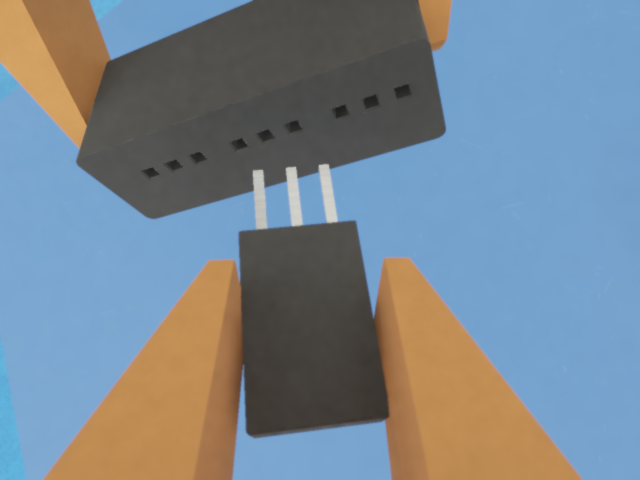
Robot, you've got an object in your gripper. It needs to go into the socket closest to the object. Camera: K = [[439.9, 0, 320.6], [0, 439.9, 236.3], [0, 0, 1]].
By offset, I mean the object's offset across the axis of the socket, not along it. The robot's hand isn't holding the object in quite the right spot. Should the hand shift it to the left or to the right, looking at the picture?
It should shift it to the left.
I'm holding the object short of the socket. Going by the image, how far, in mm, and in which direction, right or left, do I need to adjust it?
4 mm, left
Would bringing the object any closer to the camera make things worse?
Yes
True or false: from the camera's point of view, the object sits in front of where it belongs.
True
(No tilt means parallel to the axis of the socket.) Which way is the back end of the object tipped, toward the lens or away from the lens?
Away from the lens
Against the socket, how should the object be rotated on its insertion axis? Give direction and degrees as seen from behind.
Anticlockwise 22°
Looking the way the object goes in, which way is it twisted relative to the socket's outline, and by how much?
Clockwise, 22°
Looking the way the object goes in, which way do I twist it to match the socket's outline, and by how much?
Counterclockwise, 22°
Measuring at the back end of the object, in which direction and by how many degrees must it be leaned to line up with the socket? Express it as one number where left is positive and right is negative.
+4°
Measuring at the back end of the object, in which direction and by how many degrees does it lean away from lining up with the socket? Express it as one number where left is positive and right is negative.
-4°
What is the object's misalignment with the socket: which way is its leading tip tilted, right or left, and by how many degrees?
Left, 4 degrees
